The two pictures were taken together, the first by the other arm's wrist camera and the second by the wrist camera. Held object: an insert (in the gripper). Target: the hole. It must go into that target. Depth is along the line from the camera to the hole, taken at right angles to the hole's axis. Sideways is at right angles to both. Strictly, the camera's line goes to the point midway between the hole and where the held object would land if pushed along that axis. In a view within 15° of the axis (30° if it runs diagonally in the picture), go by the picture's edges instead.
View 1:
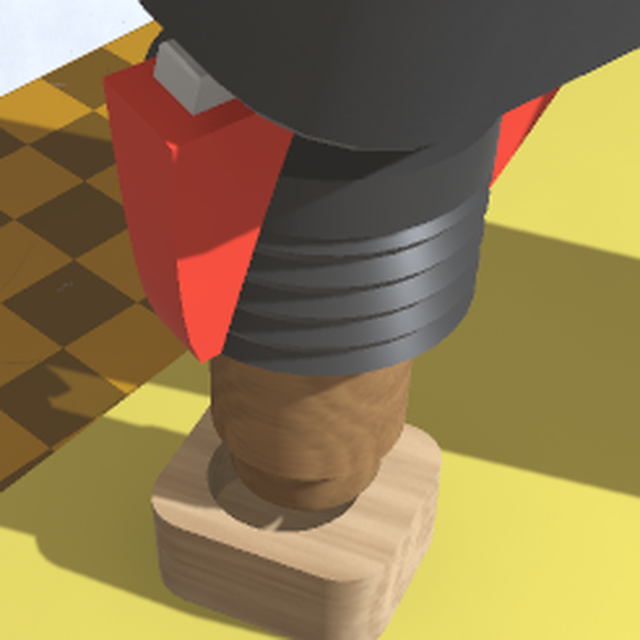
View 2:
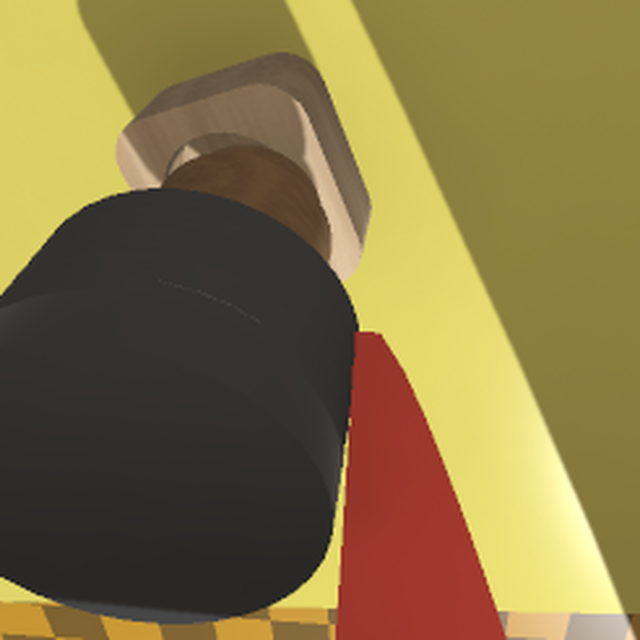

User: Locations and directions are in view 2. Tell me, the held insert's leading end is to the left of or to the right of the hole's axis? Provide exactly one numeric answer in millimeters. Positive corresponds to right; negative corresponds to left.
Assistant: 5
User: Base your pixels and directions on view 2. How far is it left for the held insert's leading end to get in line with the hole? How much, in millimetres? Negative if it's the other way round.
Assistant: 5
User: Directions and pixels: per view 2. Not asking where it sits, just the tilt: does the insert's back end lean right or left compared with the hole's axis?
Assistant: Right
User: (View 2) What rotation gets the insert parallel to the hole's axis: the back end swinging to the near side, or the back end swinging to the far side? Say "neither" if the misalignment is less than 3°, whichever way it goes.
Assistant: neither
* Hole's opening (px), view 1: (285, 474)
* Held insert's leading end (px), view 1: (305, 458)
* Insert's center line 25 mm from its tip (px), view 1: (310, 366)
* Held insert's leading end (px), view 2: (256, 205)
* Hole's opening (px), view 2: (234, 199)
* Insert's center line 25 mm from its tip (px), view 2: (230, 264)
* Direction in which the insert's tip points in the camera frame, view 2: [0.03, -0.59, 0.81]
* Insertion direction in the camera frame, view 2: [0.06, -0.57, 0.82]
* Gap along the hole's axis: 1 mm
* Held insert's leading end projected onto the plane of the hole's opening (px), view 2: (257, 202)
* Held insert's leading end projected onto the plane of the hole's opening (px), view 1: (305, 462)
